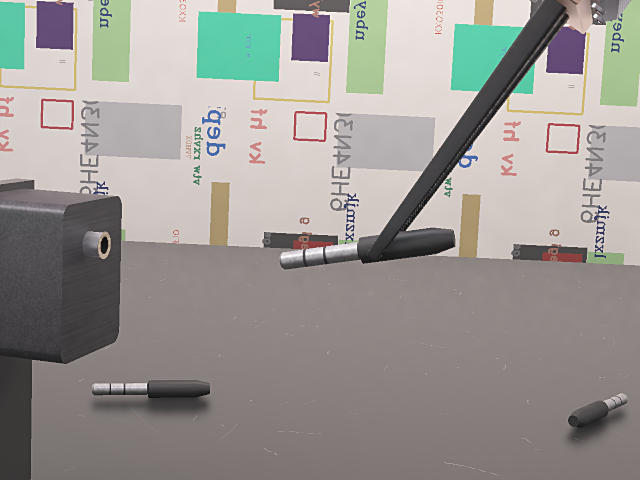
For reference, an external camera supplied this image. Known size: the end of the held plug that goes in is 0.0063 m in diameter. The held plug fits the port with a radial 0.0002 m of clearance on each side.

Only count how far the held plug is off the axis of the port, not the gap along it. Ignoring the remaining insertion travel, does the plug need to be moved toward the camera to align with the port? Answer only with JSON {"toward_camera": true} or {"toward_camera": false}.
{"toward_camera": true}
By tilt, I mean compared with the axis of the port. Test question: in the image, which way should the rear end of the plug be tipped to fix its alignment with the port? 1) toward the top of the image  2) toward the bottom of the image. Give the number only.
2
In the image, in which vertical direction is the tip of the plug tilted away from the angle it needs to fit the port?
Down
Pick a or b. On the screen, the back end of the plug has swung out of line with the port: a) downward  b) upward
b
